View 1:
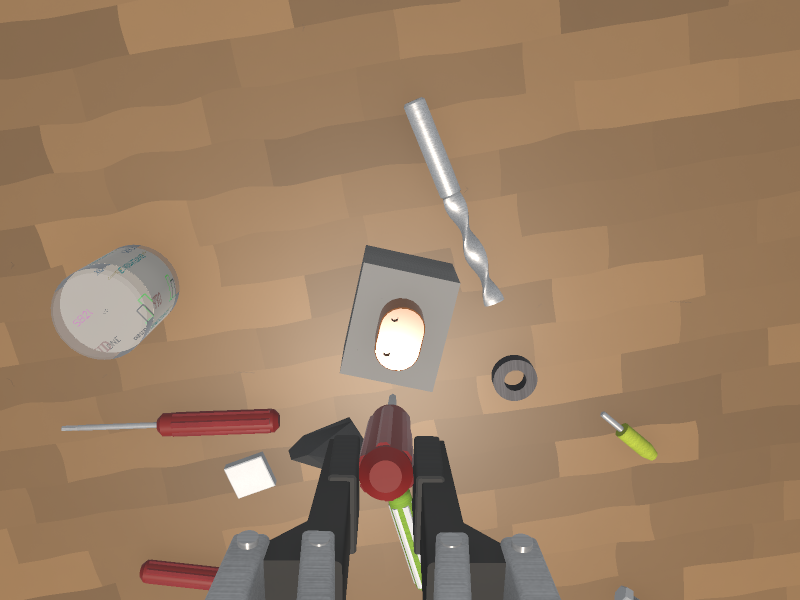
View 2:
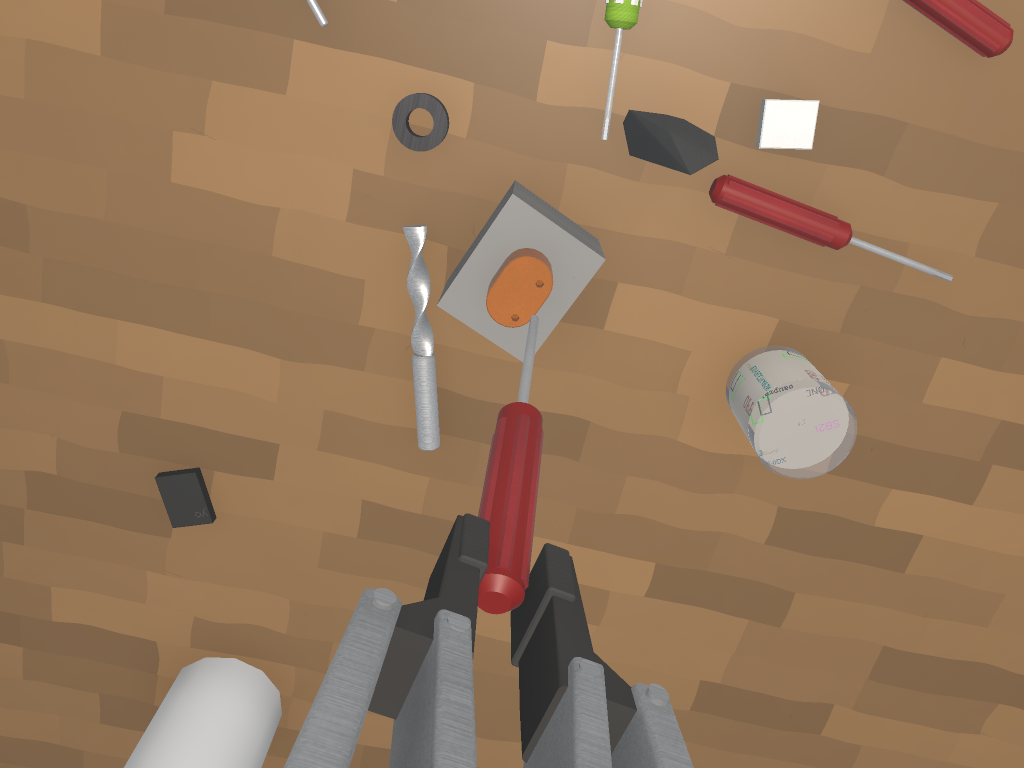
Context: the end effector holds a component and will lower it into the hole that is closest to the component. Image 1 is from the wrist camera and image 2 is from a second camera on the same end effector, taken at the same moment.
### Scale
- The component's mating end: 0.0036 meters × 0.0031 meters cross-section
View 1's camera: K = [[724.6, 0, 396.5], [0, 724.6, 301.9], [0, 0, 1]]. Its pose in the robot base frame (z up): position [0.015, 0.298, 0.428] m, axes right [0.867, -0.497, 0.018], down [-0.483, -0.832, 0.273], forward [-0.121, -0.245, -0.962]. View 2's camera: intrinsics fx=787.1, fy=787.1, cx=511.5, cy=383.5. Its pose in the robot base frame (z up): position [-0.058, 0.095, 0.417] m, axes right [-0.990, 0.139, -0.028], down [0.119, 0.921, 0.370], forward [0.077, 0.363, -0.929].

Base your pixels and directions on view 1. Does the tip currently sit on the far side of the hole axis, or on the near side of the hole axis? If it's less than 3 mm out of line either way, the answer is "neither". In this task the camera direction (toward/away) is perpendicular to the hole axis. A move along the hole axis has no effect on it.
neither
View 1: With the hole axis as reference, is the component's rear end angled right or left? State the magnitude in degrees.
Left, 1 degree
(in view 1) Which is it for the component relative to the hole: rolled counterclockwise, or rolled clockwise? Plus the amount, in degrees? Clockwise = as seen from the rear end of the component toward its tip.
Hard to tell from this view: probably between 4 degrees clockwise and 27 degrees counterclockwise. A closer look or another angle would help.
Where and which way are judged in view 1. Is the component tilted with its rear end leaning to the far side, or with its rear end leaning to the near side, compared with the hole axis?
Near side
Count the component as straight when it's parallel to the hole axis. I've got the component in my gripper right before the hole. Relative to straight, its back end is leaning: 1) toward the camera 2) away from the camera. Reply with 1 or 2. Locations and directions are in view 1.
1
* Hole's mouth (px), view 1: (386, 353)
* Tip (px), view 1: (392, 397)
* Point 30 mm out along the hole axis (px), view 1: (386, 374)
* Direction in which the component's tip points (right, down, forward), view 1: [0.01, -0.02, 1.00]
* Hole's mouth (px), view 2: (539, 283)
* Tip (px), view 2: (534, 318)
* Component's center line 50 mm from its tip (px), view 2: (523, 395)
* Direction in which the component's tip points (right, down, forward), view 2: [0.10, -0.58, 0.81]
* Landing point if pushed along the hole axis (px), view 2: (534, 281)
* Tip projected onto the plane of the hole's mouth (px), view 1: (391, 353)
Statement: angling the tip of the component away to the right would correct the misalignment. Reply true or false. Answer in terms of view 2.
false
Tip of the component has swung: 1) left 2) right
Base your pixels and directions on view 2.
2
